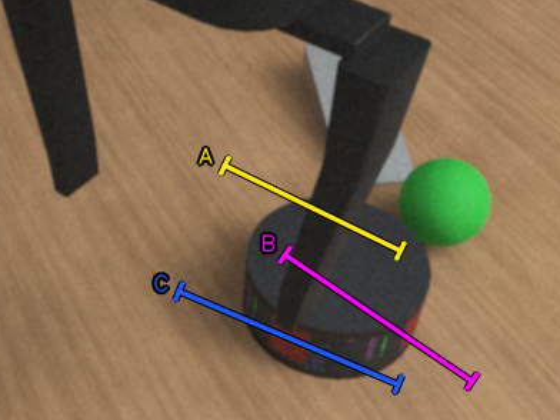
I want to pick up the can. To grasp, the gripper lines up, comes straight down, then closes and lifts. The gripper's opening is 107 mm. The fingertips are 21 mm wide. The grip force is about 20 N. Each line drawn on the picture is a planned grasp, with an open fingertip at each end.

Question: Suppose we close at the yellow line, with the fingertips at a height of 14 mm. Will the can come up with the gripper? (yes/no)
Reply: no
